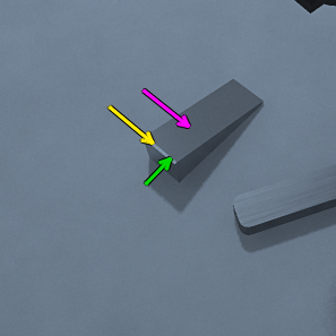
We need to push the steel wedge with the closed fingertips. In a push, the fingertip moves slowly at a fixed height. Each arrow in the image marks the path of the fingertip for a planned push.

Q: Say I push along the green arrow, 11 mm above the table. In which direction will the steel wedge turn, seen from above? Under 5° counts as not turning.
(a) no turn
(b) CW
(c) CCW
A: a
